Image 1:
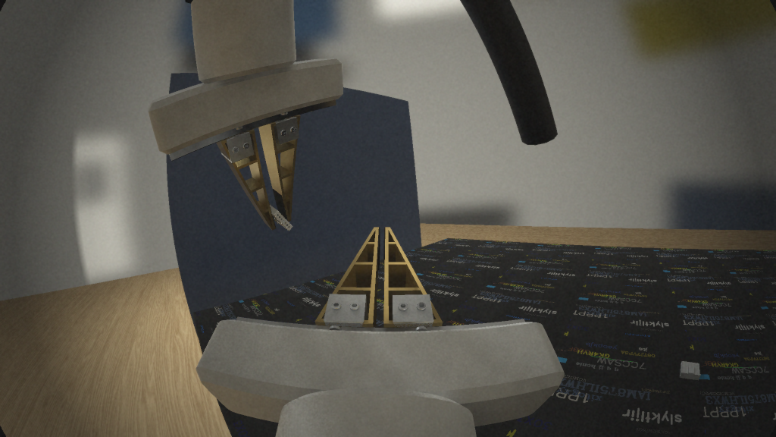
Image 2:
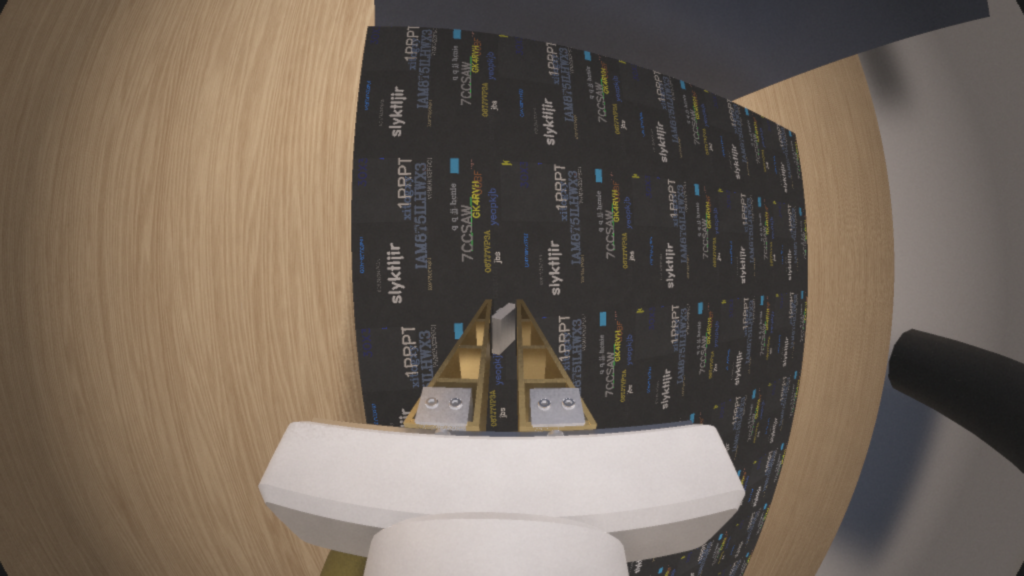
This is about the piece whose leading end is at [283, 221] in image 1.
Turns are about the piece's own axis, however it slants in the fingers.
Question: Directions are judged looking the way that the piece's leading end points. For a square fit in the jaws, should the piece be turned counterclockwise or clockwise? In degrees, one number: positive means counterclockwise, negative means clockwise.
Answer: +23
